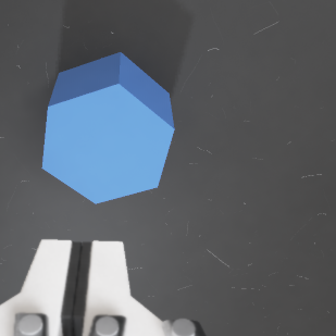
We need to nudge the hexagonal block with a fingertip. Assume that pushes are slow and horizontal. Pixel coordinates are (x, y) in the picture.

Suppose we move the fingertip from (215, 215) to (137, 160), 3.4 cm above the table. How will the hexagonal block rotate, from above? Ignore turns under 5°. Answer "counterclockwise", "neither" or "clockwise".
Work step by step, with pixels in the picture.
In the picture, it goes mostly left.
The center of mass is at (107, 129). Projected to the push's height, it's at (106, 139).
The push's line passes through the center of mass.
Pushing left, through the center of mass, slides it with almost no turn.
Answer: neither
